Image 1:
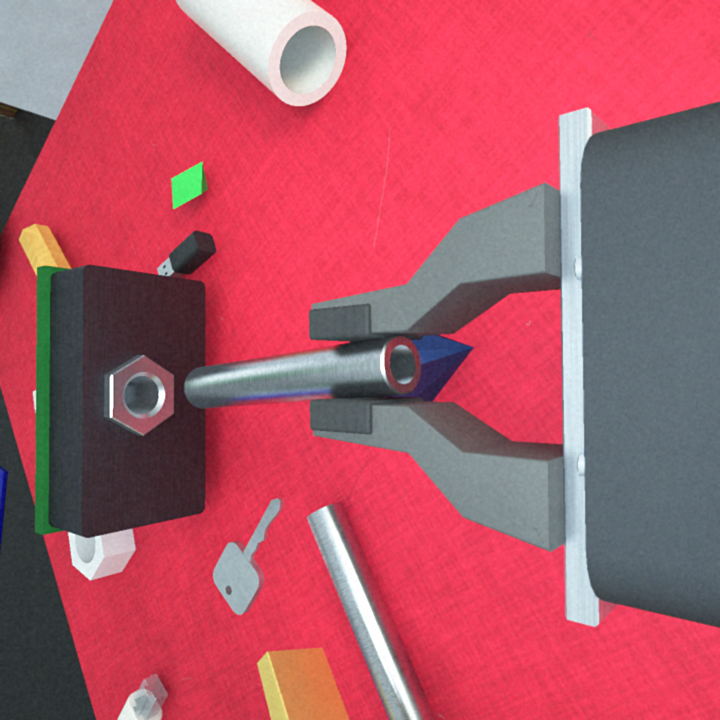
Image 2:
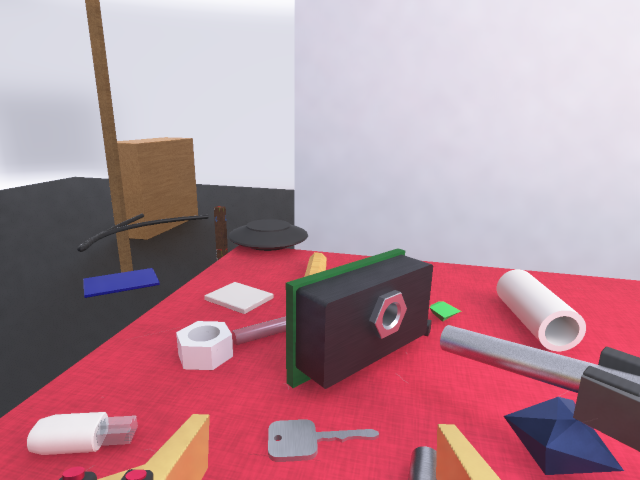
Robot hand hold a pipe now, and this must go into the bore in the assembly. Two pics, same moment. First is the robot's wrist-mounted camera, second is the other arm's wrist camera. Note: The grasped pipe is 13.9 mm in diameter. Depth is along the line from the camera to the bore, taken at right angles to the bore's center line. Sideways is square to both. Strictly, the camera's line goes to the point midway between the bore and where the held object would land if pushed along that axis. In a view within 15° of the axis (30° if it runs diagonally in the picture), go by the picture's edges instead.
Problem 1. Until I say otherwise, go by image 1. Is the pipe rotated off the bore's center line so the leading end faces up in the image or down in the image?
down
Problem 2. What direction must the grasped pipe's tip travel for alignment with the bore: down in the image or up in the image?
down
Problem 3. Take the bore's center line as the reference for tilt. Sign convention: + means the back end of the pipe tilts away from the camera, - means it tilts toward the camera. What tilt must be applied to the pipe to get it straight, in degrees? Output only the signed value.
+7
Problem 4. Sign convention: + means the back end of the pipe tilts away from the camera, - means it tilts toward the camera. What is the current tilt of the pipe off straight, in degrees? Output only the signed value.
-7
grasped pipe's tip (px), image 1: (203, 387)
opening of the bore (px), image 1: (144, 395)
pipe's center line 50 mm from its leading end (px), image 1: (297, 376)
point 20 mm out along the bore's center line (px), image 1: (176, 396)
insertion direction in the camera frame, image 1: [-0.78, 0.01, 0.62]
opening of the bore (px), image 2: (391, 315)
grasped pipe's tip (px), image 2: (446, 337)
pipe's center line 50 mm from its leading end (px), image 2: (549, 367)
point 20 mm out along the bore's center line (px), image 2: (420, 328)
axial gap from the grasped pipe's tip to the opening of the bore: 3.48 cm
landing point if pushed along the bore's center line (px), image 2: (395, 314)
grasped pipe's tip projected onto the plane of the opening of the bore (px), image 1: (144, 386)
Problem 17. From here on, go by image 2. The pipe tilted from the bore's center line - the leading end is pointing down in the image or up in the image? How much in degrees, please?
down, 8°
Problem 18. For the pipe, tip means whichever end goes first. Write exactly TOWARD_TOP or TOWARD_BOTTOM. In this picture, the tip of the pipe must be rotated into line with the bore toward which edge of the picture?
TOWARD_TOP
